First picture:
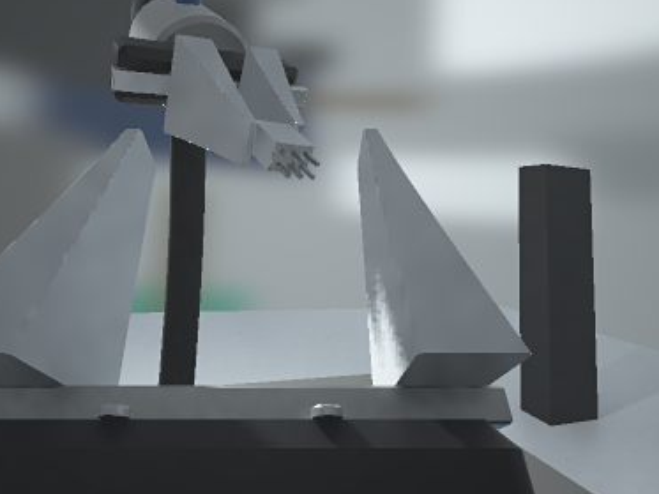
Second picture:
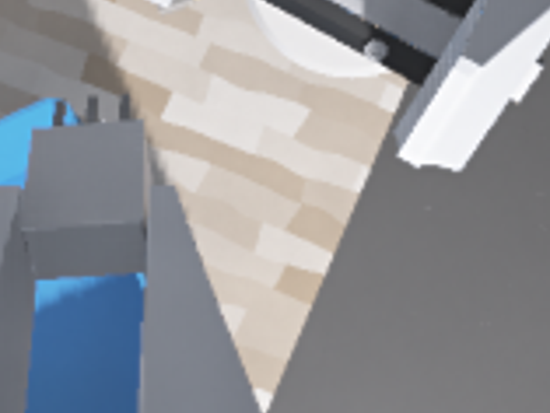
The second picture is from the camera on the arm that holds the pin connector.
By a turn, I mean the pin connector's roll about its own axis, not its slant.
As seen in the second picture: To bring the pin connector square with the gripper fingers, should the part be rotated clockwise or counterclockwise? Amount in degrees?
5° clockwise

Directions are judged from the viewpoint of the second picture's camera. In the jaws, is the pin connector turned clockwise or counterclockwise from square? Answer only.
counterclockwise

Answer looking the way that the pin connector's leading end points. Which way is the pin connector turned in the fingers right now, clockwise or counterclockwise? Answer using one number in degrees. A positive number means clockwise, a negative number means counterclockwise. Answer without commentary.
-5
